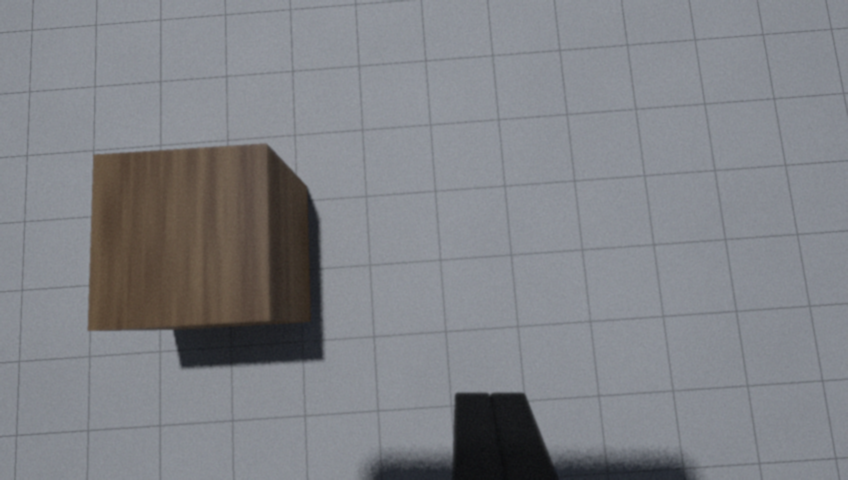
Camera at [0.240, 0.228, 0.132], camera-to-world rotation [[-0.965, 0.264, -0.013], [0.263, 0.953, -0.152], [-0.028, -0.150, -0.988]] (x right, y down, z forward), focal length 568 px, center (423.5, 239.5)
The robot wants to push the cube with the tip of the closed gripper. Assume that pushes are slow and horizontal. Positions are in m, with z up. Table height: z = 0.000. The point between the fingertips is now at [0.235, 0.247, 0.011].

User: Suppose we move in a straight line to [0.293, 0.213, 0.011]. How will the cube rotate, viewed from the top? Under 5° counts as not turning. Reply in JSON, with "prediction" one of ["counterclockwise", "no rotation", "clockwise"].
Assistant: {"prediction": "clockwise"}
